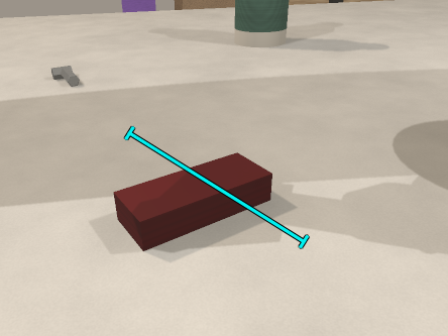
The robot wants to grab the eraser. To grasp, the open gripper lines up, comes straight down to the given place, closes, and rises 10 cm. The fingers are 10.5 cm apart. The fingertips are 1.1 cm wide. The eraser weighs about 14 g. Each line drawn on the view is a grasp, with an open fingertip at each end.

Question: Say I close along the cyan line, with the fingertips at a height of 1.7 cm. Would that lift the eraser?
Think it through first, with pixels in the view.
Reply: Open fingertips: (129, 133) and (303, 241)
Way in: clear.
Between the pads: nothing. They close 0.4 cm short of it.
Answer: No.
